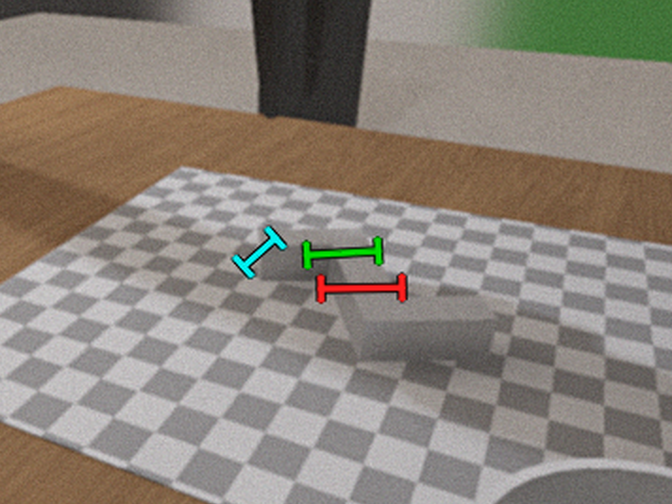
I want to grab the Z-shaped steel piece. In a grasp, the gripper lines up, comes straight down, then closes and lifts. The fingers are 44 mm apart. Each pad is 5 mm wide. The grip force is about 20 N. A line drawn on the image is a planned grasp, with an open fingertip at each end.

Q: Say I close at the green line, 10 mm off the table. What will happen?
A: A finger hits the Z-shaped steel piece on the way in.
